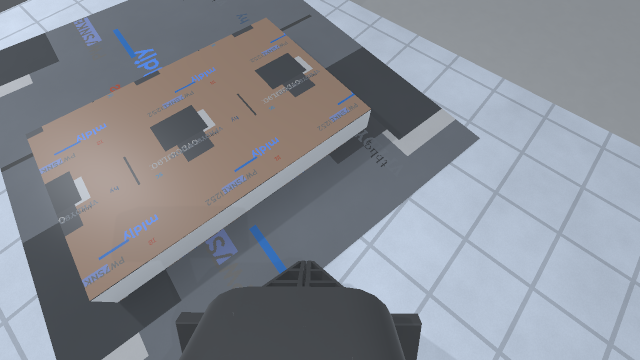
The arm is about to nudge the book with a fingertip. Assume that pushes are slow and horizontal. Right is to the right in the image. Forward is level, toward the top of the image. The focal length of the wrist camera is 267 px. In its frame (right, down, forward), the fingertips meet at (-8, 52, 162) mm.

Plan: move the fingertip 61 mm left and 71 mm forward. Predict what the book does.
It slides along with almost no turn.
